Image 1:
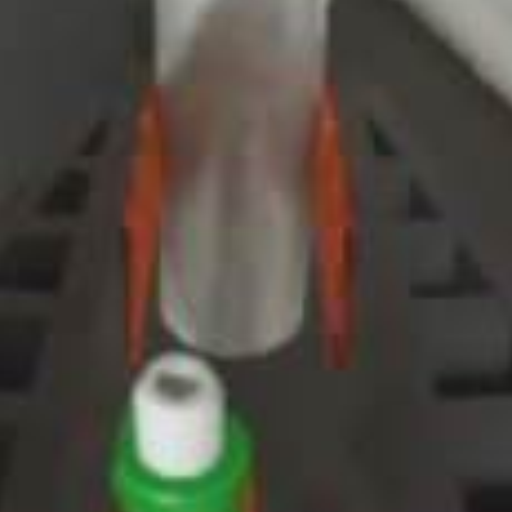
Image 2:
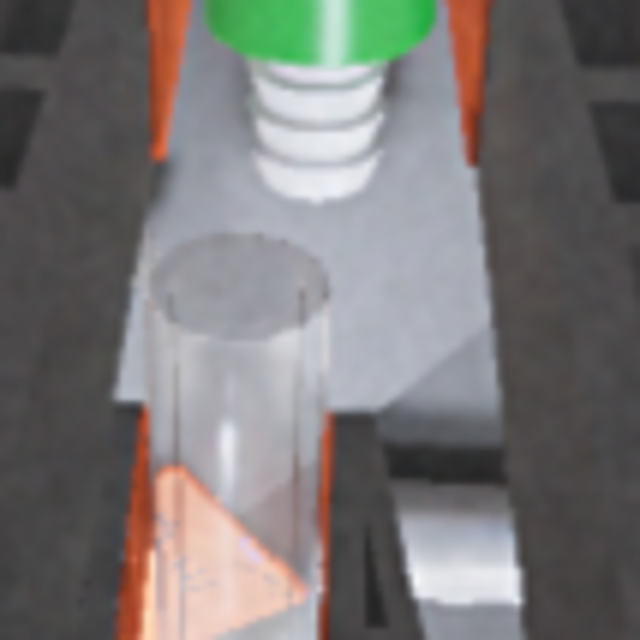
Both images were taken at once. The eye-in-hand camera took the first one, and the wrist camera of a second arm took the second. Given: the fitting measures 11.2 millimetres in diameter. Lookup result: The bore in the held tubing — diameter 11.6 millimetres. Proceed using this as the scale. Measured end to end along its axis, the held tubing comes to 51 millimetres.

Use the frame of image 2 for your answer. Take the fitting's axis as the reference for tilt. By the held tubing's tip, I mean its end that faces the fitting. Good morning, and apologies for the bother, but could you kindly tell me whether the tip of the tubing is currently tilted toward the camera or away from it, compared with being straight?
Toward
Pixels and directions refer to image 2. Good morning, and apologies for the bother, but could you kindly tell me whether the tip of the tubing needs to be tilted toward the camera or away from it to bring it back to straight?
Away
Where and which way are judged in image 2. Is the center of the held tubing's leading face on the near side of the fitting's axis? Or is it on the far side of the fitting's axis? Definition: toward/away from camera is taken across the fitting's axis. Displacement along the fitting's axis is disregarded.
Far side
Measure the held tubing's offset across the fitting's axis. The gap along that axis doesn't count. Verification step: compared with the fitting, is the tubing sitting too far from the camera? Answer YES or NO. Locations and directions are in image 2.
YES
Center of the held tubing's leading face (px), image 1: (232, 307)
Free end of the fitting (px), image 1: (178, 382)
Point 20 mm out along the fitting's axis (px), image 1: (175, 278)
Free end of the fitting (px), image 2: (314, 173)
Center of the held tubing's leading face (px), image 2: (237, 283)
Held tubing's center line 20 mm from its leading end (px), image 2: (236, 442)
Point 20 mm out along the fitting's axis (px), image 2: (309, 363)
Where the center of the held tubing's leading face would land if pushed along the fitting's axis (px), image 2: (238, 160)
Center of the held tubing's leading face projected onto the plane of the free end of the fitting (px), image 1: (231, 371)
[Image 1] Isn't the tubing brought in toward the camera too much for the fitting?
No
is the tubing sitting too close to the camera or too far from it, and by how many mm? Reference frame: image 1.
too far from the camera, 2 mm
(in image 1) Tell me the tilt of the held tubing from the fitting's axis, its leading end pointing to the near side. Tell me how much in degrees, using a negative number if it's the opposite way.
5
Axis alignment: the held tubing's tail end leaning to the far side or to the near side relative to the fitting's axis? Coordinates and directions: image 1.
Far side
